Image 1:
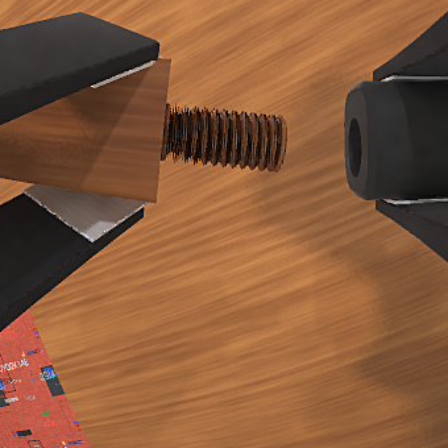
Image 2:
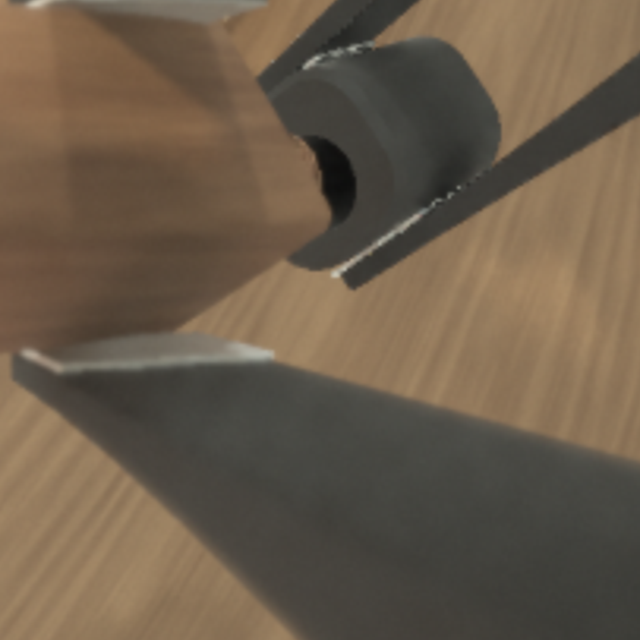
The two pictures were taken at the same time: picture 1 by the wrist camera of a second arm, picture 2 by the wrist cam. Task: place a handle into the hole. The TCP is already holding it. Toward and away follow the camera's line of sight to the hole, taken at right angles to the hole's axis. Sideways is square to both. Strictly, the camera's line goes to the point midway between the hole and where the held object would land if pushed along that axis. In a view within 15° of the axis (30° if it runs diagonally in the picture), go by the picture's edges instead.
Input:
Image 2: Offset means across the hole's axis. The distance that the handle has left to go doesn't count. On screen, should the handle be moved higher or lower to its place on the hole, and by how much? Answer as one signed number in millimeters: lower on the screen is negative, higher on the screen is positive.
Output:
-1.9 mm
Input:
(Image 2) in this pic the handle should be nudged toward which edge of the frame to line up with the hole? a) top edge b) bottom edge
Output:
b
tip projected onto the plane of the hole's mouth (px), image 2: (337, 155)
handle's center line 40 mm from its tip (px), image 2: (53, 183)
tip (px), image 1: (280, 144)
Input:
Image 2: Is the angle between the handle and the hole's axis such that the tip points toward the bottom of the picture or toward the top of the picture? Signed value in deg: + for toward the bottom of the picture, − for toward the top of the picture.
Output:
9
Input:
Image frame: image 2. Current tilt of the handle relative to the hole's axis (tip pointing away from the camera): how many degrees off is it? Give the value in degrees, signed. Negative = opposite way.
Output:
8
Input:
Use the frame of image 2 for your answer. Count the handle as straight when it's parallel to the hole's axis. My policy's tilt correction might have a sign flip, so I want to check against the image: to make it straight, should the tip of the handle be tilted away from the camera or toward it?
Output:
The tip should be tilted toward the camera.
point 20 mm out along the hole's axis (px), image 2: (223, 224)
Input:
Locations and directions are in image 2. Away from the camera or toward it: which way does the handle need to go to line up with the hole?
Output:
away
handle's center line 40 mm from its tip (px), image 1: (42, 119)
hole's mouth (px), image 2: (314, 183)
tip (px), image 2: (278, 180)
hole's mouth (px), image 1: (354, 147)
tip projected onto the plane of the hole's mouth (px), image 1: (360, 142)
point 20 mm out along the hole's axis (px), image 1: (243, 150)
